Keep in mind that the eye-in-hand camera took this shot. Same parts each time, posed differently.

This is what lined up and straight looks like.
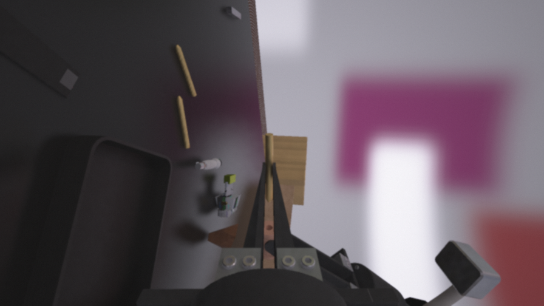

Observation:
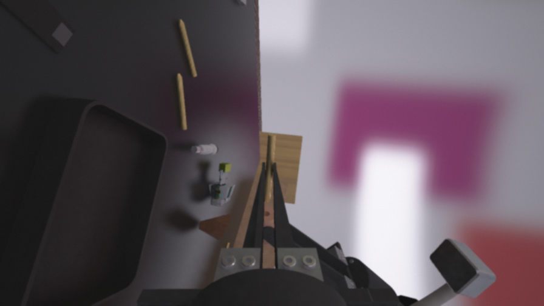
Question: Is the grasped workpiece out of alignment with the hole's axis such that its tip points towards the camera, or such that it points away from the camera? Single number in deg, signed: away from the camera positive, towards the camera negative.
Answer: -0.1

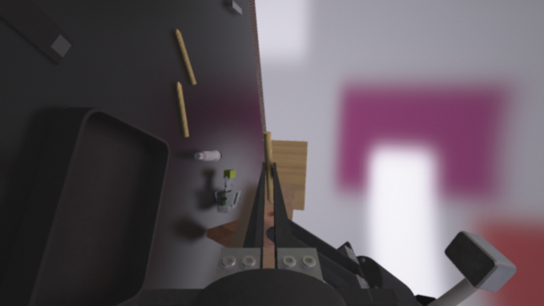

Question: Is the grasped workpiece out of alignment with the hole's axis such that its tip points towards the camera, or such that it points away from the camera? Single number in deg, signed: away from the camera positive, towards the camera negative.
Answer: -3.5

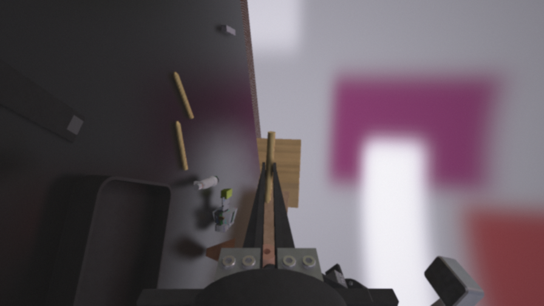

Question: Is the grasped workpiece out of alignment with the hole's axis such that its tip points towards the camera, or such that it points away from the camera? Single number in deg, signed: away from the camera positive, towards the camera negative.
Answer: -6.4

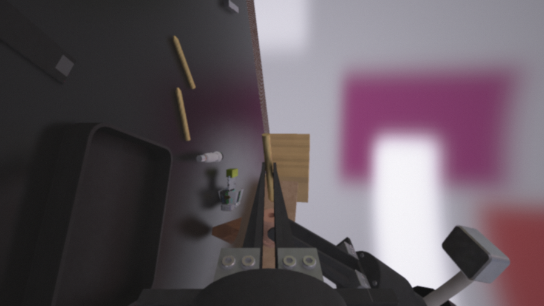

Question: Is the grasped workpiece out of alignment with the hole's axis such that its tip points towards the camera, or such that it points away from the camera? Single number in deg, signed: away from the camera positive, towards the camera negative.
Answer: 0.1

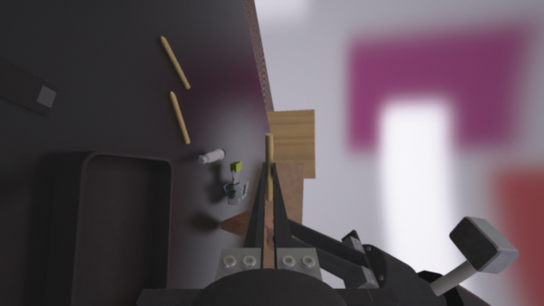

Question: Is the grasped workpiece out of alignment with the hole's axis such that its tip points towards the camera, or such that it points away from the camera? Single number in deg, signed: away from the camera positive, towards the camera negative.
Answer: -5.7

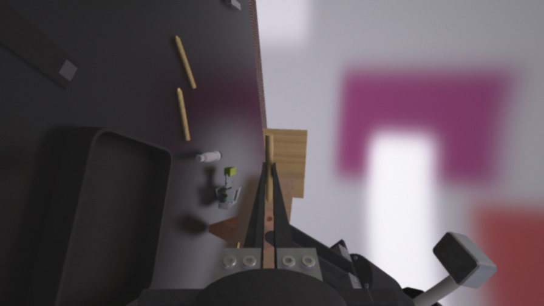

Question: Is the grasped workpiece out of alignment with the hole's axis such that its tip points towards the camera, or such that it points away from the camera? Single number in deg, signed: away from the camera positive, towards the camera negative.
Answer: -1.6

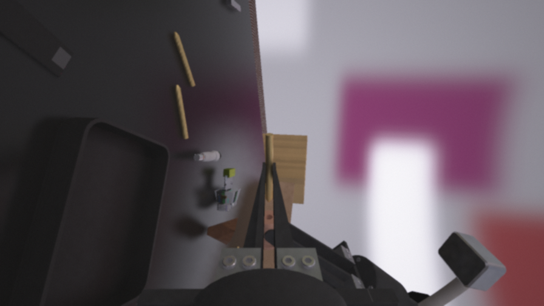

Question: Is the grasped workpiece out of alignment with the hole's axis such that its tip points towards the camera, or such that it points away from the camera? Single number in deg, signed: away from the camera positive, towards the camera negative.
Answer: 0.1
